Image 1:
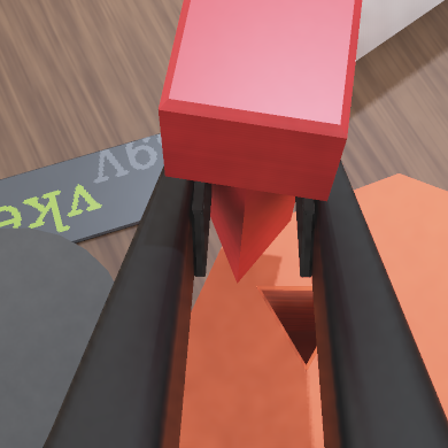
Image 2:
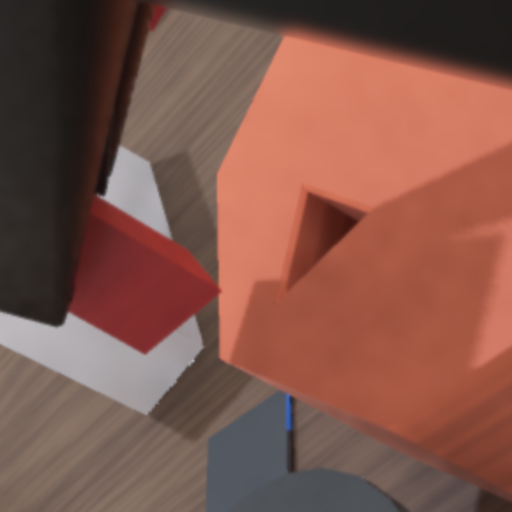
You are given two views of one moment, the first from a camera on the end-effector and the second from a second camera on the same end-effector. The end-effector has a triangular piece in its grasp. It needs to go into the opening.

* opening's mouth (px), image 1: (305, 313)
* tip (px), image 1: (244, 236)
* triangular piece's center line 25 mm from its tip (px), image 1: (251, 175)
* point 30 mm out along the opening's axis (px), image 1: (319, 255)
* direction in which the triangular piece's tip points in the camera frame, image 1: [-0.04, 0.45, 0.89]
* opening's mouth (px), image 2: (315, 231)
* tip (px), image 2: (184, 298)
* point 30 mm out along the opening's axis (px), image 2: (118, 117)
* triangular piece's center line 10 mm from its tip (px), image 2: (120, 260)
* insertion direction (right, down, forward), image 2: [0.84, 0.46, 0.31]
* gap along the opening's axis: 9.2 mm
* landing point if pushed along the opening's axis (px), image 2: (241, 328)
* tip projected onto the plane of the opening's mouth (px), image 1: (244, 254)
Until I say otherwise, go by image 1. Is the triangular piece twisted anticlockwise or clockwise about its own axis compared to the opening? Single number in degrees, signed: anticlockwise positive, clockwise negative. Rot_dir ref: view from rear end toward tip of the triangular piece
-8
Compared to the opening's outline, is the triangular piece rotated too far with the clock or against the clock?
with
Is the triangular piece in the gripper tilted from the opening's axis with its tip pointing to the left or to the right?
left
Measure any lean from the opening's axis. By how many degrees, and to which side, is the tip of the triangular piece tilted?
2° to the left
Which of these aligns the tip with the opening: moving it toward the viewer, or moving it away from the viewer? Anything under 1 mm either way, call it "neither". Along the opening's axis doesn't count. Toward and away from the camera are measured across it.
toward
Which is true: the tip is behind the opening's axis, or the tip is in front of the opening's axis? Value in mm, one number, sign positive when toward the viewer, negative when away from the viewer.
-10.0
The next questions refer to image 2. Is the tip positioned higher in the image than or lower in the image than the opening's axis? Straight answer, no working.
lower
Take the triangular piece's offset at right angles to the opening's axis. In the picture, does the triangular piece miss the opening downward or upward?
It misses downward in the picture.
